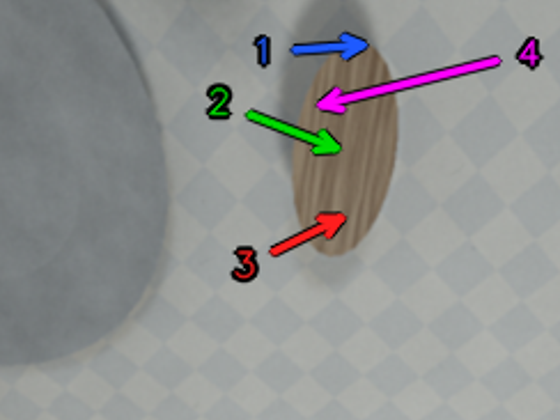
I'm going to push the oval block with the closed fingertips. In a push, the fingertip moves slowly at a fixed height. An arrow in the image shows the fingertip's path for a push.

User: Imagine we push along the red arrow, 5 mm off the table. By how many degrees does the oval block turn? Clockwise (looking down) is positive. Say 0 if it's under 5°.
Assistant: -23
